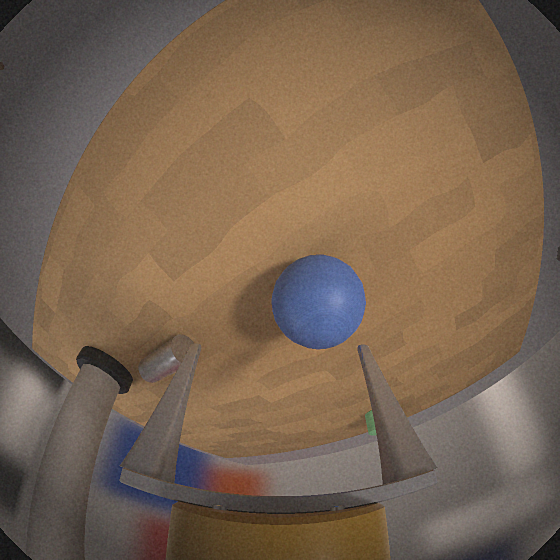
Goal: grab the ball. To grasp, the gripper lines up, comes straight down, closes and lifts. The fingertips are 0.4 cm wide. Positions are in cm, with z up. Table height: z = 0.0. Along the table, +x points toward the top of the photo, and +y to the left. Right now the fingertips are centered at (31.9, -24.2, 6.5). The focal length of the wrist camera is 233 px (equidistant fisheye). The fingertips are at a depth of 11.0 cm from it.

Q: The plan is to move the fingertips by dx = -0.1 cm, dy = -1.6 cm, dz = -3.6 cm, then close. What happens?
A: It's held firmly, and lifts cleanly.
